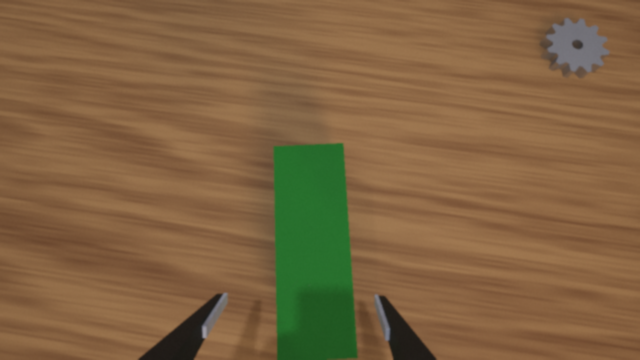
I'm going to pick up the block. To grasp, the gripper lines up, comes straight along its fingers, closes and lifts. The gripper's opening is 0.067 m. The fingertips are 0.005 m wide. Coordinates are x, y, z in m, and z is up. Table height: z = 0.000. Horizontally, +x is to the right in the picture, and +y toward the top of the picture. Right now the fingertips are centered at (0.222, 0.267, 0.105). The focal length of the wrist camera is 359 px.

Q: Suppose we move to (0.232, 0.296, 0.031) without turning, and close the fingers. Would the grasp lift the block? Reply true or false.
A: true
